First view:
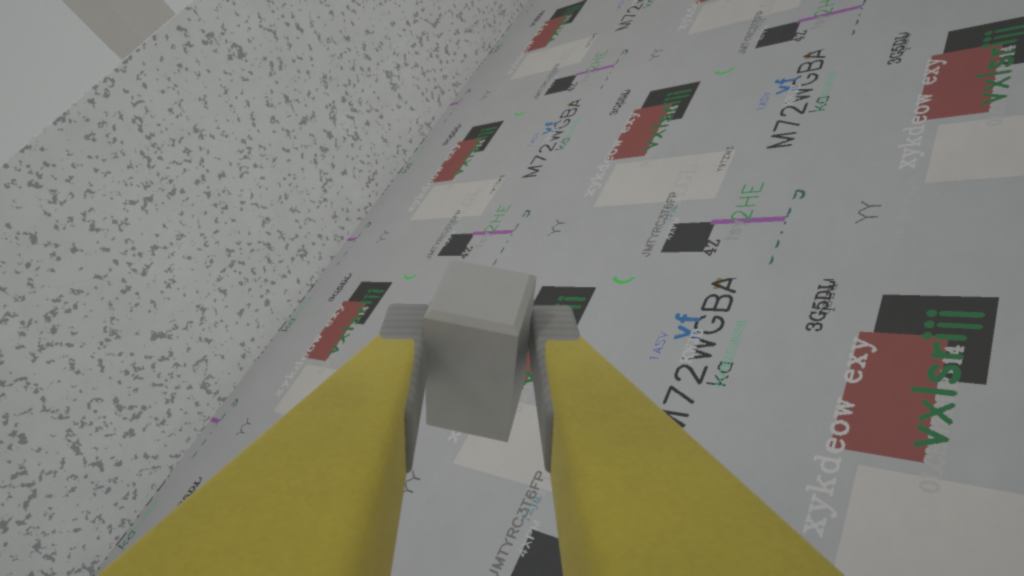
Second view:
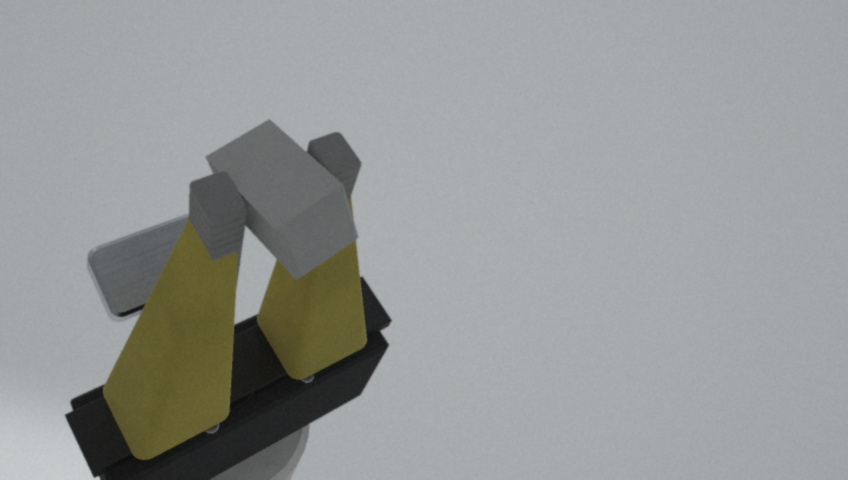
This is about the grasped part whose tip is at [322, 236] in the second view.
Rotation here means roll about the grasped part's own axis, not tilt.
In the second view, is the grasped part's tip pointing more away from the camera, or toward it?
toward

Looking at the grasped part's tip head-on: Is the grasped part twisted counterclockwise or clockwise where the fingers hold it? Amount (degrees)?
14° counterclockwise
